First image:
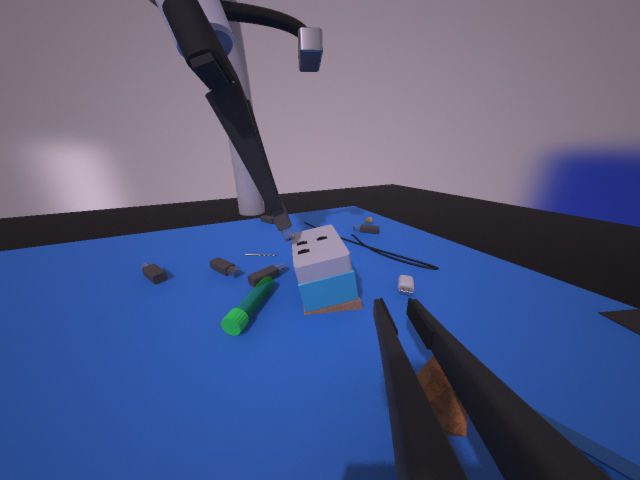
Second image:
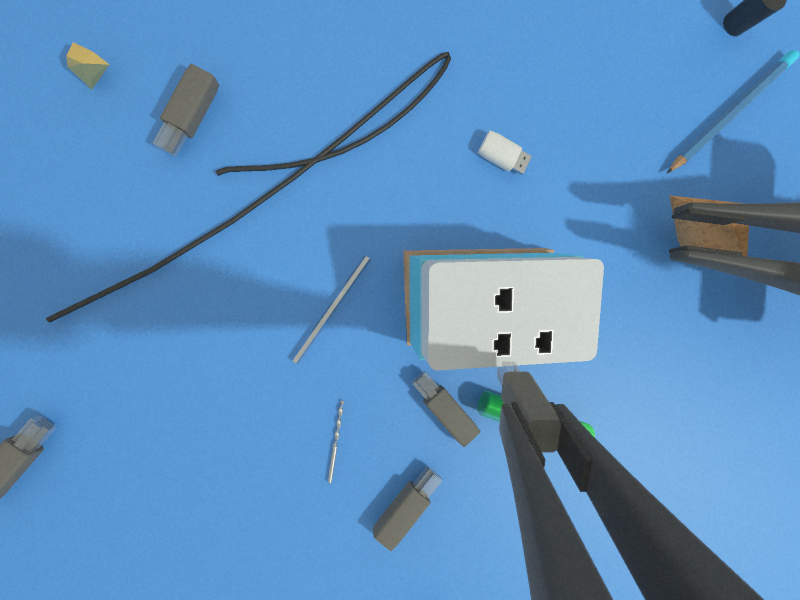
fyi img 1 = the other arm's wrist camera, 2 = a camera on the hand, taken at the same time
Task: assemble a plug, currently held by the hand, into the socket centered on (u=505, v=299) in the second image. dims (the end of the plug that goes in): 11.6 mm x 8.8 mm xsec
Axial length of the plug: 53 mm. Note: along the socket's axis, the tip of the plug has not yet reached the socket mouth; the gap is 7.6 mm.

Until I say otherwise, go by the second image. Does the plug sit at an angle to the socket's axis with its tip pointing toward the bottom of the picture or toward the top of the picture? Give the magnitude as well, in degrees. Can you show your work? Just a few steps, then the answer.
Tip at [507, 371]
50 mm back along its center line: [540, 431]
If it were straight, that would be at [560, 415]
The difference has a component of 16.5 px toward the bottom of the picture
At about 2.34 px/mm, that's 16.5 / 2.34 = 7.1 mm
Its back end leans asin(7.1 / 50) = 8° that way, so its tip points toward the top of the picture
So: 8 degrees up
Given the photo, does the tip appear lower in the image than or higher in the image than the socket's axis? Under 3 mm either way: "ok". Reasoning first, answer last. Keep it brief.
Tip at [507, 371], socket at [505, 299]
Gap along the axis ≈ 7.6 mm
Pushed straight in, it lands at [501, 366]
Its miss has a component of 66.4 px toward the bottom of the picture
Scale that way ≈ 1.82 px/mm
Offset = 66.4 / 1.82 = 36.5 mm
So: Lower
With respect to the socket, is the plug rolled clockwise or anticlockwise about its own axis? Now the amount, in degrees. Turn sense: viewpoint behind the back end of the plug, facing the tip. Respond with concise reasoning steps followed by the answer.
Across its tip, its midline runs from [499, 371] to [515, 371]
Matched to the socket, that would run from [499, 371] to [515, 371]
So it's rolled about 0°
So: 0 degrees
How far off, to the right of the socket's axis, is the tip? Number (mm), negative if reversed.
-0.5
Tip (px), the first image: [290, 239]
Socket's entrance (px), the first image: [321, 238]
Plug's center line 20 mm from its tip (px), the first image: [283, 224]
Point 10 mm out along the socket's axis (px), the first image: [320, 230]
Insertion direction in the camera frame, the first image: [0.19, 0.90, 0.40]
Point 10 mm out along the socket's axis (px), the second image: [513, 303]
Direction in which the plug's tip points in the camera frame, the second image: [0.00, -0.31, 0.95]
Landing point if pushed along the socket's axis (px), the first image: [292, 245]
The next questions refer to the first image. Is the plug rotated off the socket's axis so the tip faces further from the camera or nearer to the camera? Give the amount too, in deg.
9 degrees nearer
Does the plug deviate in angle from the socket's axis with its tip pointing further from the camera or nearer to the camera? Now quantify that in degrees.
9 degrees nearer
